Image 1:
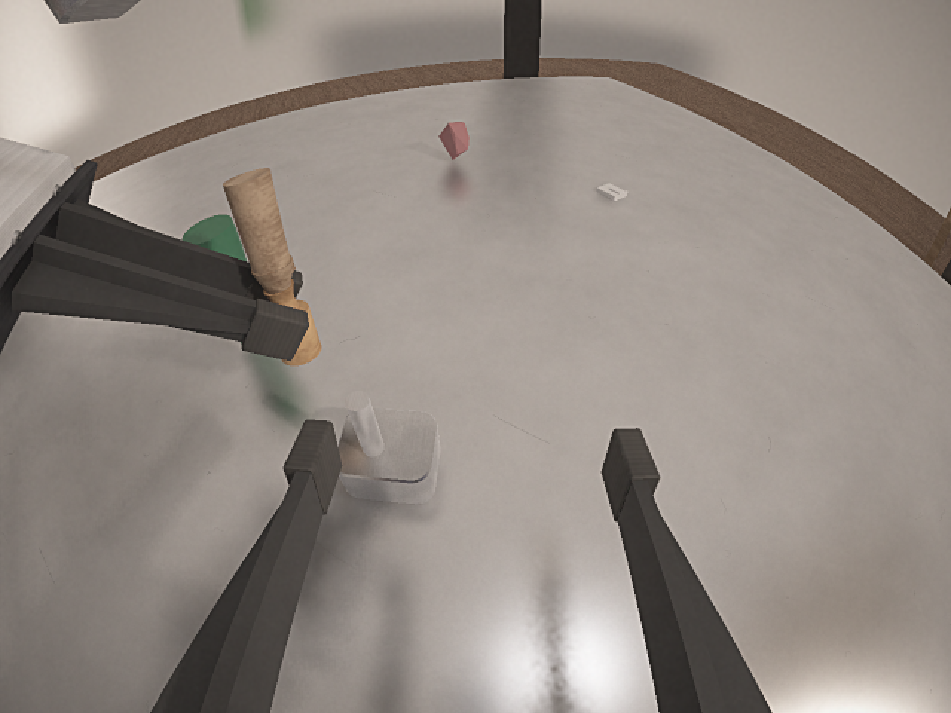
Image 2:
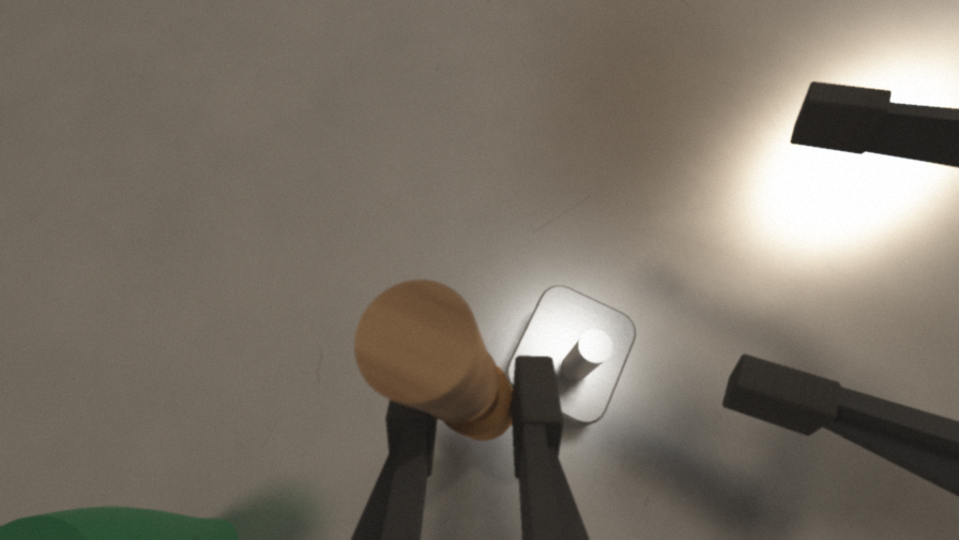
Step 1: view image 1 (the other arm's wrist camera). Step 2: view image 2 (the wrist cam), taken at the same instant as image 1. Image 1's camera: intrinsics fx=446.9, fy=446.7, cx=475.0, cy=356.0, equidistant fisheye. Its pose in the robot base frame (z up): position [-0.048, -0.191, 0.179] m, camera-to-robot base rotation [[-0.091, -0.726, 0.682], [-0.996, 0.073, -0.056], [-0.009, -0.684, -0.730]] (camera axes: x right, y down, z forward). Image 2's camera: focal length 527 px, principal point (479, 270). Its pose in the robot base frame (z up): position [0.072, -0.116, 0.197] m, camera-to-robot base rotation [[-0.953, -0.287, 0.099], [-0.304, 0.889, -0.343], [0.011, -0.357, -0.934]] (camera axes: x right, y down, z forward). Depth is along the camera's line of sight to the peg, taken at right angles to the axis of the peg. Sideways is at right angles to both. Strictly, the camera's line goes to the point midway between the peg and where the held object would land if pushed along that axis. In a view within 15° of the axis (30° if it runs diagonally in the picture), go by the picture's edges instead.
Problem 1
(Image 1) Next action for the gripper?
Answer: Swing the gripped part's upper end 8° towards the camera, pivoting on its lower end. Move the gripped part 13.3 mm right and 32.4 mm towards the camera. Then slide it straight on.
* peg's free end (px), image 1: (357, 400)
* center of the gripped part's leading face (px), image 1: (301, 352)
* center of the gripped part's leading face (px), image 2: (483, 405)
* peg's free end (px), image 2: (595, 345)
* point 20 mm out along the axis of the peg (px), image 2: (613, 327)
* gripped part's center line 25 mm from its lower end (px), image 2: (469, 391)
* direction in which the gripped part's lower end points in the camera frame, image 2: [0.13, 0.36, 0.92]
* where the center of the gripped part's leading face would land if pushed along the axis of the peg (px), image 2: (483, 406)
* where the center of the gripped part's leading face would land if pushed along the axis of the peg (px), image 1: (302, 356)
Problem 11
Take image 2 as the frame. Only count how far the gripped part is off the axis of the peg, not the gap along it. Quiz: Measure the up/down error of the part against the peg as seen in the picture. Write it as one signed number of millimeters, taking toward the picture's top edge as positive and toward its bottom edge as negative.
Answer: -16.3 mm
